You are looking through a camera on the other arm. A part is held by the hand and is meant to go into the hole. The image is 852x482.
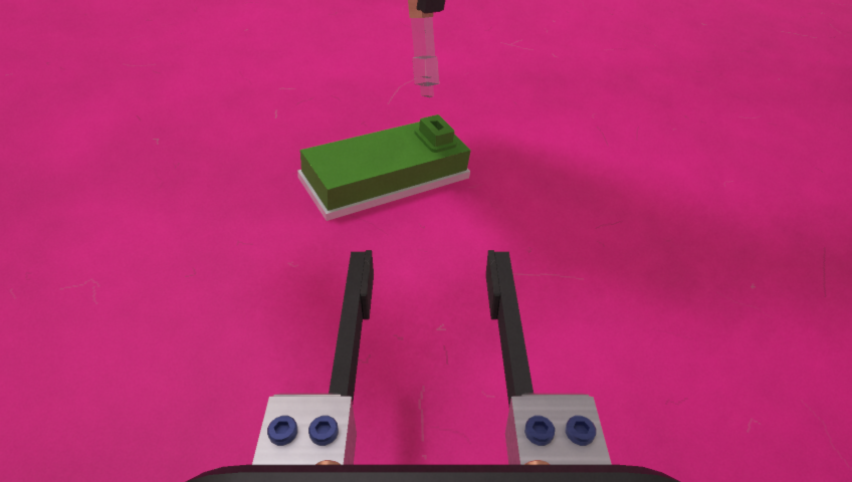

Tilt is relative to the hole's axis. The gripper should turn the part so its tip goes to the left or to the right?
So the tip goes to the left.
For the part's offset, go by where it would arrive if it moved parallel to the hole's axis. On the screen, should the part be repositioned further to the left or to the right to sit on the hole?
It should be repositioned further to the right.
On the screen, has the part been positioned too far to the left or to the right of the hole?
It has been positioned too far to the left.
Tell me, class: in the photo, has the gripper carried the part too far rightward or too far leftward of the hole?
It has carried it too far leftward.
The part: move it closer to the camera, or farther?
Farther
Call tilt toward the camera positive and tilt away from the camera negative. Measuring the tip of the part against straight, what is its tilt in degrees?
+19°
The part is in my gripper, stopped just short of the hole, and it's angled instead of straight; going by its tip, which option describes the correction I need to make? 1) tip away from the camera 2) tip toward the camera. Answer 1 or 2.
1
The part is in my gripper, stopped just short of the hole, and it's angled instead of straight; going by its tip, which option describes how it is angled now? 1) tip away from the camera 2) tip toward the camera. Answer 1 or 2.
2
